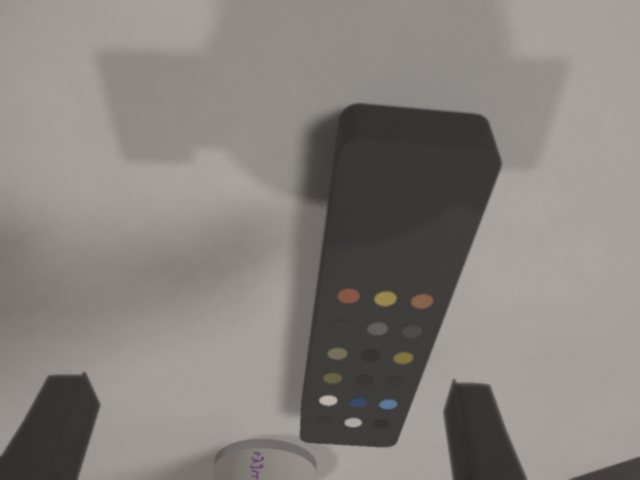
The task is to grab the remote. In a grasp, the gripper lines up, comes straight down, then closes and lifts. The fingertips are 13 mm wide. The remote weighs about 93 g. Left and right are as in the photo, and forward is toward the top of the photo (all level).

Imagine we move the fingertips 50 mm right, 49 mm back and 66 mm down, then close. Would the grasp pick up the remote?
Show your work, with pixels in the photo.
Open fingertips: [334, 298] and [548, 302]
Their height above the table: 11 mm
Way in: a finger hits the remote at [333, 323].
Answer: No

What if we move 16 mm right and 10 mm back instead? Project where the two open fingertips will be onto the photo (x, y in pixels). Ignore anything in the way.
[177, 415] and [512, 422]

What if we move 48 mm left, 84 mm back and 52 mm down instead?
[63, 387] and [263, 391]

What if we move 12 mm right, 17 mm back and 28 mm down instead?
[189, 330] and [471, 336]

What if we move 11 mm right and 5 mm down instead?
[151, 367] and [495, 374]

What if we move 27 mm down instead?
[126, 288] and [432, 294]

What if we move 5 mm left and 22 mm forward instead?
[37, 321] and [440, 329]
